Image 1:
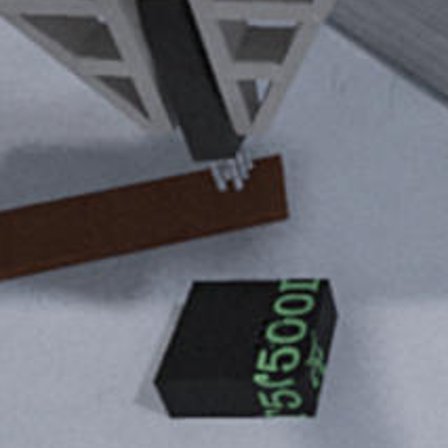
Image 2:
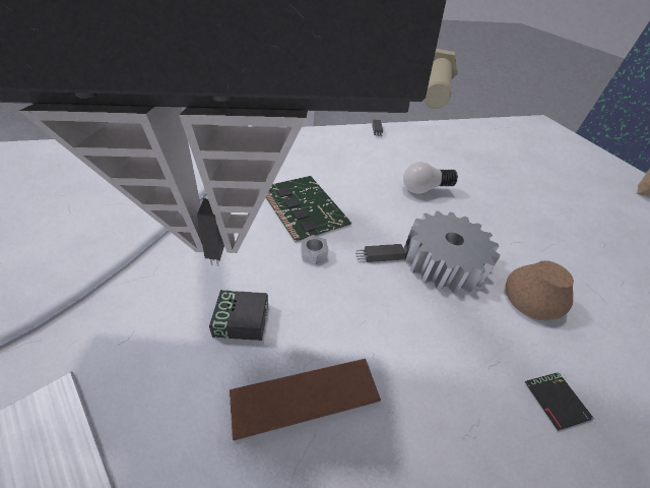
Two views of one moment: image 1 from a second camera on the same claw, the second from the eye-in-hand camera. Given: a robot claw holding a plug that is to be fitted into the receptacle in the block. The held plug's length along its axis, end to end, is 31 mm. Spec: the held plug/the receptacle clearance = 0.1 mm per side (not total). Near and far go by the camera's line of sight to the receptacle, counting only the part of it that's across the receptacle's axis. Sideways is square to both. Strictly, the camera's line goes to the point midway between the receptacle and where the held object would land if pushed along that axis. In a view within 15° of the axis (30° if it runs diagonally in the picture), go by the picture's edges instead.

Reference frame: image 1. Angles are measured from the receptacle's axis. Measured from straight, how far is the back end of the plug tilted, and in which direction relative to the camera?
6.1°, away from the camera
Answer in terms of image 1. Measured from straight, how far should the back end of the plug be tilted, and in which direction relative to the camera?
6.1°, toward the camera
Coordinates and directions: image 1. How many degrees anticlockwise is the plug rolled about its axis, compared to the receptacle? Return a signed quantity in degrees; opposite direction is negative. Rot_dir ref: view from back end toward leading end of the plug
0.0
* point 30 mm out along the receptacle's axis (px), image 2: [223, 265]
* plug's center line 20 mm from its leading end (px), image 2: [212, 228]
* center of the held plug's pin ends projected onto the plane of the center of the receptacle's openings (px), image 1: [282, 328]
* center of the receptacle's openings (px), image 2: [231, 305]
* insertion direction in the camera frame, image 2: [-0.09, 0.71, 0.70]
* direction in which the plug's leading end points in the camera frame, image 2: [-0.17, 0.64, 0.75]
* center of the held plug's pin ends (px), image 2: [216, 260]
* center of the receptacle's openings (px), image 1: [268, 333]
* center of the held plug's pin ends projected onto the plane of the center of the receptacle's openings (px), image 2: [226, 306]
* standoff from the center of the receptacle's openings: 34.0 mm
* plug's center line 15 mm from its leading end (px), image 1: [204, 90]
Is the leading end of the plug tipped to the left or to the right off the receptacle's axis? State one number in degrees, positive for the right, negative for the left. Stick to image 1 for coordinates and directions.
2.4
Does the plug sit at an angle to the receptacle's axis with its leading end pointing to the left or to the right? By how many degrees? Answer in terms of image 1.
right, 2.4°
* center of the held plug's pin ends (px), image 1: [236, 177]
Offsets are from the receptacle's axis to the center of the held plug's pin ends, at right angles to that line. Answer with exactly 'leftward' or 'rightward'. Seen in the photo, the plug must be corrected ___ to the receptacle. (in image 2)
rightward
